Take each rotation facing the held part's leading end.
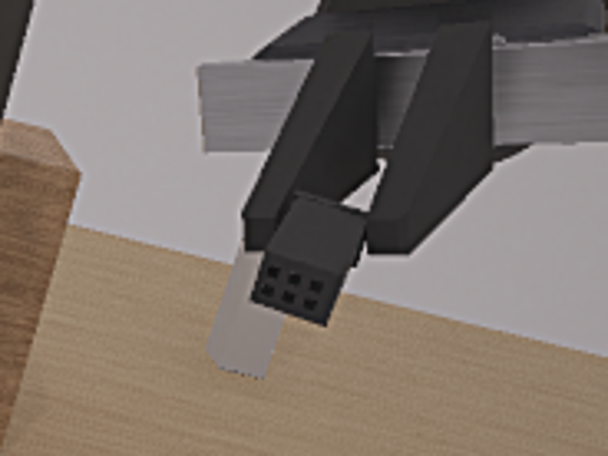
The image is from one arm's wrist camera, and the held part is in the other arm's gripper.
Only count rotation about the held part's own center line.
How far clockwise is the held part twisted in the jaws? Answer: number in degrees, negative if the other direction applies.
20
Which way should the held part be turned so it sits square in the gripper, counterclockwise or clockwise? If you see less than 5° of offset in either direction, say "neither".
Counterclockwise
